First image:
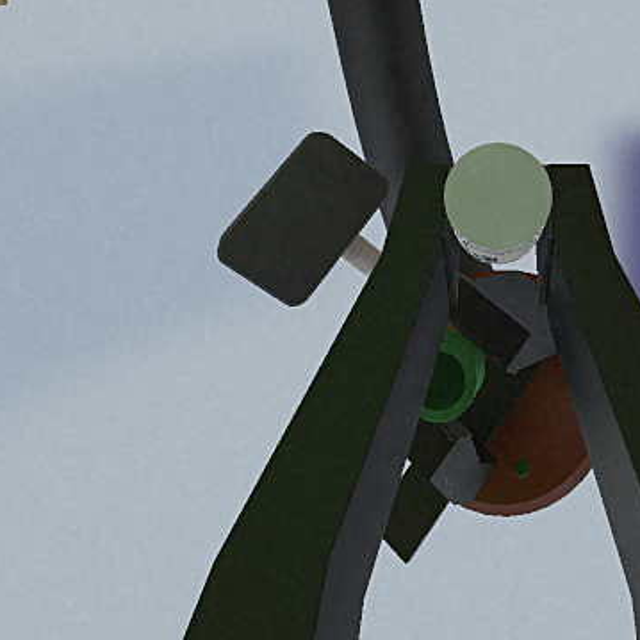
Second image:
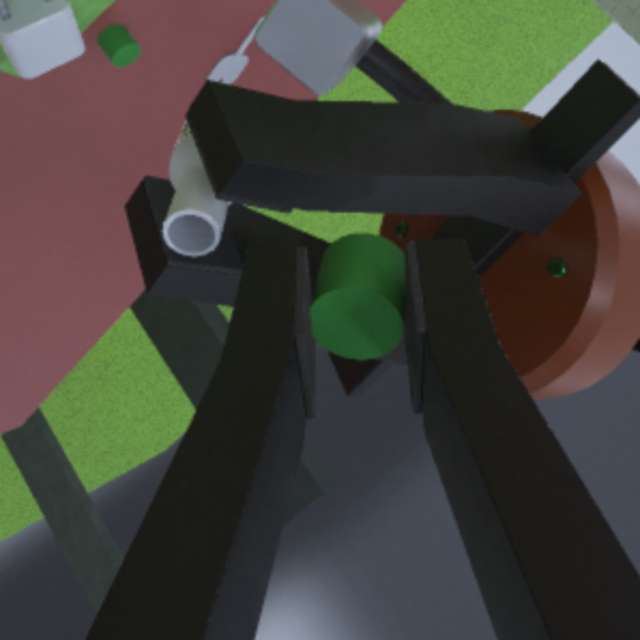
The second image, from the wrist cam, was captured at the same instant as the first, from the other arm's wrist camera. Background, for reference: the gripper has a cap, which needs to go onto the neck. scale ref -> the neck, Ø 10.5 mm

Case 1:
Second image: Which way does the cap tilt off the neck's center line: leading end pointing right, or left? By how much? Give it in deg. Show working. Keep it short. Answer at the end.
Leading end at (365, 266)
10 mm back along its center line: (359, 303)
If it were straight, that would be at (367, 303)
The difference has a component of 8.5 px left
At about 5.7 px/mm, that's 8.5 / 5.7 = 1.5 mm
Its tail end leans asin(1.5 / 10) = 9° that way, so its leading end points right
=> right, 9°
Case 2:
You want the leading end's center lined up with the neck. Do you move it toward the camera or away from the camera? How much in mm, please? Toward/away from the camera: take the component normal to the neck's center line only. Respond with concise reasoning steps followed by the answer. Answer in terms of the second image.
Leading end at (365, 266), neck at (191, 234)
Gap along the axis ≈ 1.3 mm
Pushed straight on, it lands at (365, 262)
Its miss has a component of 11.3 px away from the camera
Scale that way ≈ 4.31 px/mm
Offset = 11.3 / 4.31 = 2.6 mm
=> toward, 2.6 mm
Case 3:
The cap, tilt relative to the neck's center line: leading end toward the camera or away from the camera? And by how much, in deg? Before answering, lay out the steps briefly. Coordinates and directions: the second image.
If it were straight, the cap would be seen about 39° from end-on
It's seen about 40° from end-on
Its tail end leans 40 - 39 = 1° away from the camera, so its leading end points toward the camera
=> toward, 1°
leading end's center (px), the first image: (438, 380)
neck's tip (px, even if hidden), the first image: (498, 235)
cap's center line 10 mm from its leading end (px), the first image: (447, 371)
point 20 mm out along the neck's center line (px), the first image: (498, 246)
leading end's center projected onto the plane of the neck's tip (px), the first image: (437, 381)
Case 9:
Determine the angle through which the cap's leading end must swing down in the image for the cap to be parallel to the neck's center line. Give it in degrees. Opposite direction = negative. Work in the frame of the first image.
-7
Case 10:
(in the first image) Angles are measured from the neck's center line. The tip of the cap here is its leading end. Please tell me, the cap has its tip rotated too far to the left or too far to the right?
Too far to the left.
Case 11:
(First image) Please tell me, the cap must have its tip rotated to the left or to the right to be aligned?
To the right.
